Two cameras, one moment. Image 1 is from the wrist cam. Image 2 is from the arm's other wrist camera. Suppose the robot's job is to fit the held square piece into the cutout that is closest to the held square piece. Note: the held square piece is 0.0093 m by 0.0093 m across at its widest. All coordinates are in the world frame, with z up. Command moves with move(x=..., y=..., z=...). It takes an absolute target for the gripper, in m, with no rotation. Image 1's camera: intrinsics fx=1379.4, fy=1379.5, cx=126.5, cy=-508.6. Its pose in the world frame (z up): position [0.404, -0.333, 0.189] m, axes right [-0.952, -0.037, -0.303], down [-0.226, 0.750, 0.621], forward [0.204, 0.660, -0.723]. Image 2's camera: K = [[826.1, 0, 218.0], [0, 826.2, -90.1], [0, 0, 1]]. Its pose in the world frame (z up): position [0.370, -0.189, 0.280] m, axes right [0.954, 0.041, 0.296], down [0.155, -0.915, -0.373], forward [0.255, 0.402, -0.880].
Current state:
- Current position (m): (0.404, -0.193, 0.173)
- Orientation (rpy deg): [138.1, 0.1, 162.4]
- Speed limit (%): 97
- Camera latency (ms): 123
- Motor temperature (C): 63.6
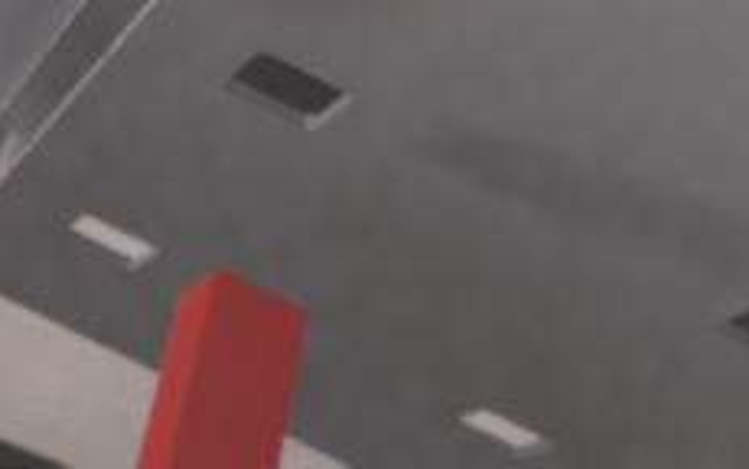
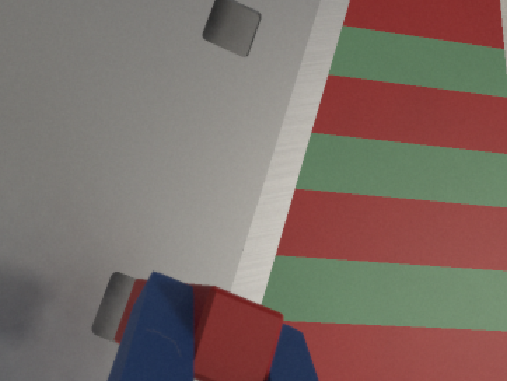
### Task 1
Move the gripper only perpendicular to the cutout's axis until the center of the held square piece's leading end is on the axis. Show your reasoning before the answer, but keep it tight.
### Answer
Now at (0.404, -0.193, 0.173)
Move by (0.001, 0.000, 0.000)
x: 0.404 + 0.001 = 0.405
y: -0.193 + 0.000 = -0.193
z: 0.173 + 0.000 = 0.173
So: move(x=0.405, y=-0.193, z=0.173)
